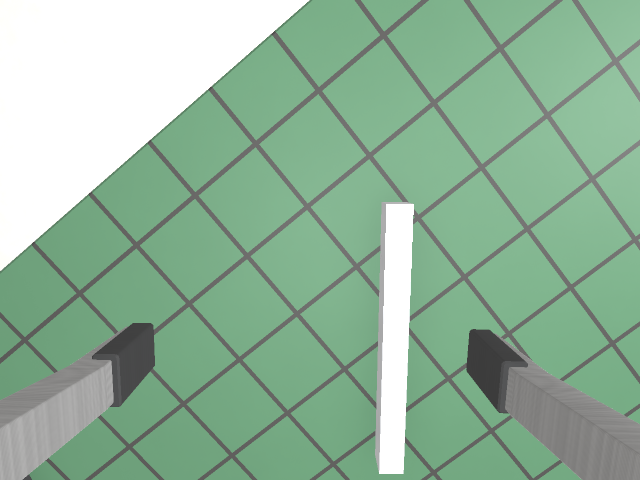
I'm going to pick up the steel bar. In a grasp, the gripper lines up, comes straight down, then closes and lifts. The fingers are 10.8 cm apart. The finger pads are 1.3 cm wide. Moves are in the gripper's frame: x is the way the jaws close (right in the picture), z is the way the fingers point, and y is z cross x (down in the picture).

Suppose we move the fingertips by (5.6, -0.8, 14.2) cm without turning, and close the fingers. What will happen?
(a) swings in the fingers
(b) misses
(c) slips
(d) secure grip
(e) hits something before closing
b
